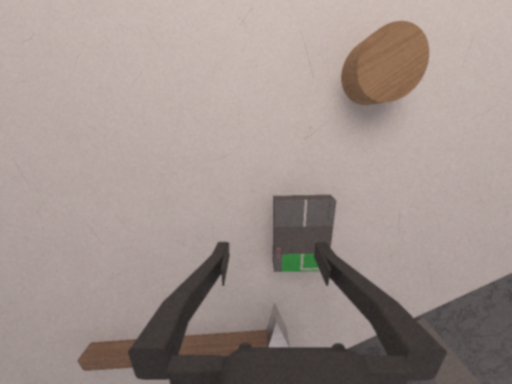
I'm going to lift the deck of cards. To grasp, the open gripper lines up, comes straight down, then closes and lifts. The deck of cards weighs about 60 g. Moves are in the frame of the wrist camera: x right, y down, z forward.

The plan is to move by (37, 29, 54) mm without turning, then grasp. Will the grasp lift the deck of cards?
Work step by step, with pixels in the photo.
Open fingertips: (271, 262) and (334, 262)
Their height above the table: 12 mm
Way in: clear.
The fingers overlap it by 5 mm from their tips.
Width at the pads: 57 mm
Once gripped, the pads press on it head-on.
Weight: about 60 g
Center of mass: (301, 234), 32 mm horizontally from the middle of where it's gripped
The pads can hold that.
Answer: Yes.
